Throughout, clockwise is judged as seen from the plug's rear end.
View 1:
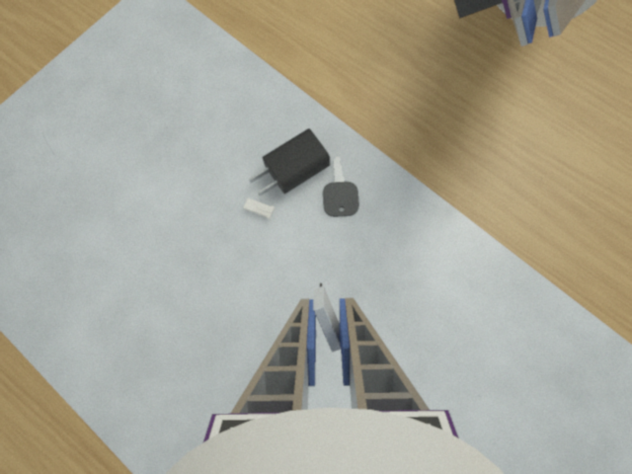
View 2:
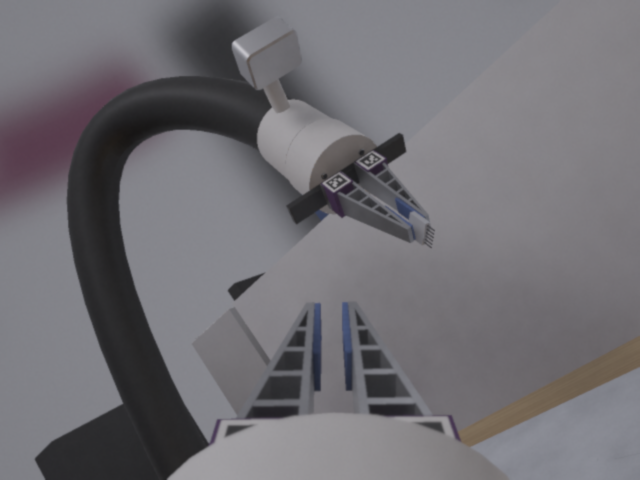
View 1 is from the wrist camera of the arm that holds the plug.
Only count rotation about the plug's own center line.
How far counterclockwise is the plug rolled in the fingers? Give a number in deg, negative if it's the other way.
19.5

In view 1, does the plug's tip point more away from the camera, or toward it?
away
